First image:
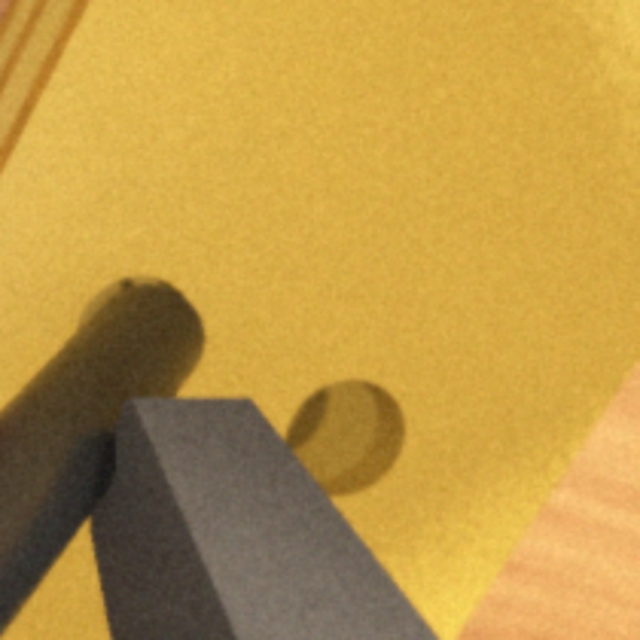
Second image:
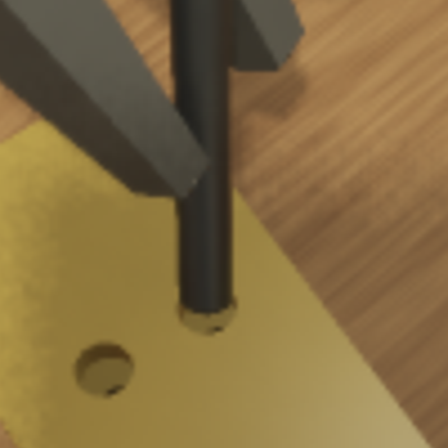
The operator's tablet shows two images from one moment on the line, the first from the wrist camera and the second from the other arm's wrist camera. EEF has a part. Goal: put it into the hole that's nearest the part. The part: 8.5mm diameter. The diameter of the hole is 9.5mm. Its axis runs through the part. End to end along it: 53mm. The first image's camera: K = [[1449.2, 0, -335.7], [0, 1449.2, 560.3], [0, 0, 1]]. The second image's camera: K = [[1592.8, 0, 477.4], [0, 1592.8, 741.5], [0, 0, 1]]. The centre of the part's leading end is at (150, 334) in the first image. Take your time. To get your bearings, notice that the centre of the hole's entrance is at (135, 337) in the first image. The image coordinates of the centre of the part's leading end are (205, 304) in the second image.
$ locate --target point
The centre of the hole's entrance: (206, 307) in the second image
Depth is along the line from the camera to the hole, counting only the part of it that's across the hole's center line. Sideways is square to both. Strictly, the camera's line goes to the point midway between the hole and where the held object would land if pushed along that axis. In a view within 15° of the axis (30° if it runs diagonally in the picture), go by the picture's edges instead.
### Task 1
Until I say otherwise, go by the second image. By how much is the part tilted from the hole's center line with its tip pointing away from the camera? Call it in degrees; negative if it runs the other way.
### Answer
-30
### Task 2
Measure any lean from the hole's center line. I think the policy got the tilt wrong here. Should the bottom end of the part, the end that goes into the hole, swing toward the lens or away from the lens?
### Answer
away
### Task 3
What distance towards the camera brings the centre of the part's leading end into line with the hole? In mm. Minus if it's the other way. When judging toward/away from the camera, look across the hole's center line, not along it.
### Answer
-1
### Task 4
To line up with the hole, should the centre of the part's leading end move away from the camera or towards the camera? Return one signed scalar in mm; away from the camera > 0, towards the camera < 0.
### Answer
1
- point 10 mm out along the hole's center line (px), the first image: (178, 358)
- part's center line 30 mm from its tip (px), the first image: (24, 484)
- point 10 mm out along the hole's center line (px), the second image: (196, 272)
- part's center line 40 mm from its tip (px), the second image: (200, 45)
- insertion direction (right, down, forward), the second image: [0.00, 0.27, 0.96]
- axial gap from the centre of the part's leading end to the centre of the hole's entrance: 2 mm
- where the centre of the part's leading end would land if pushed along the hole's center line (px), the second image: (207, 311)
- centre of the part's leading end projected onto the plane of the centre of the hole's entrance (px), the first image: (142, 331)
